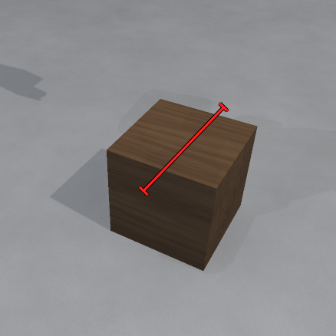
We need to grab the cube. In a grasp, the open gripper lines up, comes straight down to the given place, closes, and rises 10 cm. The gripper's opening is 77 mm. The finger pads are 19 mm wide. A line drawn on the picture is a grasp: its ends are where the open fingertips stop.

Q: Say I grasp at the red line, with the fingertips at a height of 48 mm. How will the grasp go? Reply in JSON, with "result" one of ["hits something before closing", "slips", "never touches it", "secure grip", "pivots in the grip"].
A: {"result": "secure grip"}
